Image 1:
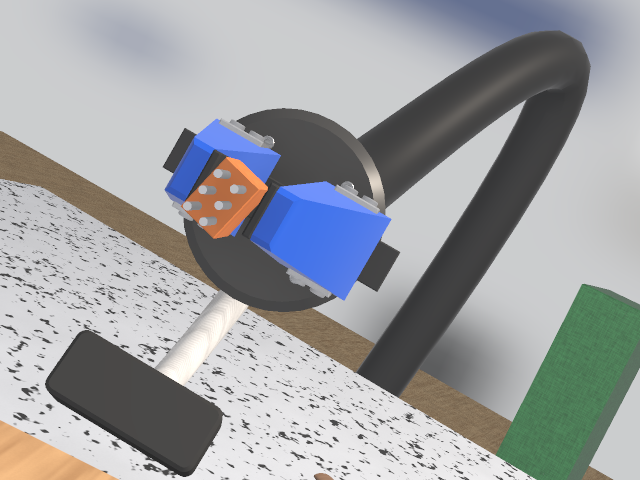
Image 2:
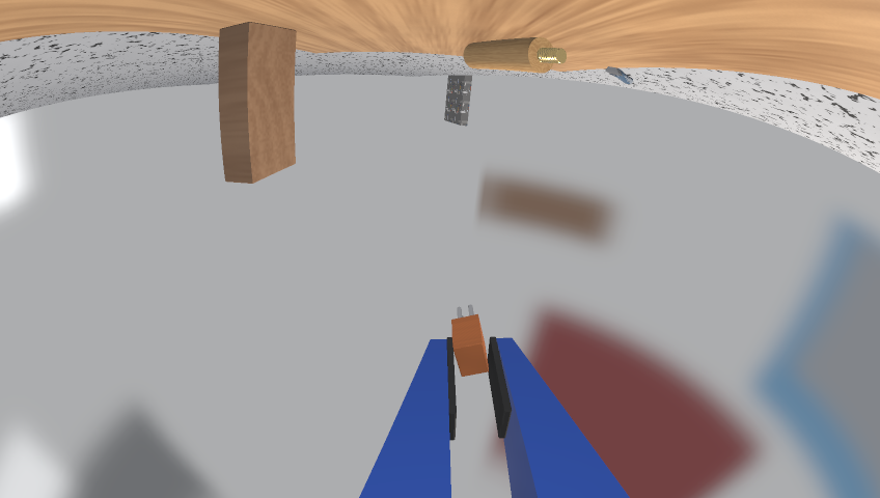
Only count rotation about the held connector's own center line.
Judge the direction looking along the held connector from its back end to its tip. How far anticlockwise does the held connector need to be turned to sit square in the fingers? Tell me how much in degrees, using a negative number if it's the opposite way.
-14
